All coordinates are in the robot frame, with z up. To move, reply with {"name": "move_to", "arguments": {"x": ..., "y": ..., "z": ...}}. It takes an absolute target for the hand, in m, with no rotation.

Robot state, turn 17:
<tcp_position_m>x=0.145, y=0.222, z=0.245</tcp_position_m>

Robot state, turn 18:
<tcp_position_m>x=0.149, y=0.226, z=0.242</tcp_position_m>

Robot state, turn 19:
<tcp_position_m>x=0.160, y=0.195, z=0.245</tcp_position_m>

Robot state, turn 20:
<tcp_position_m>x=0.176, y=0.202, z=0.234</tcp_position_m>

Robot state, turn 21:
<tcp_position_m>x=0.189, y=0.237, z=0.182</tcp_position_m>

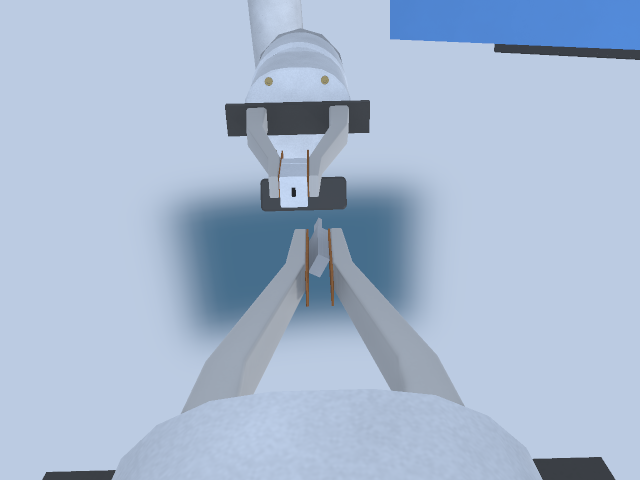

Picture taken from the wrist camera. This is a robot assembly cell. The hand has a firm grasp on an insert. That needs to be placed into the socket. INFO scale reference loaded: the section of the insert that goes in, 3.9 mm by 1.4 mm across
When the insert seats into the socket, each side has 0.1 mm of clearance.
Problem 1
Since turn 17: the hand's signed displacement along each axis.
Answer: x=0.044, y=0.015, z=-0.063

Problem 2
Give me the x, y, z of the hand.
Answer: x=0.189, y=0.237, z=0.182

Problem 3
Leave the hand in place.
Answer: {"name": "move_to", "arguments": {"x": 0.189, "y": 0.237, "z": 0.182}}
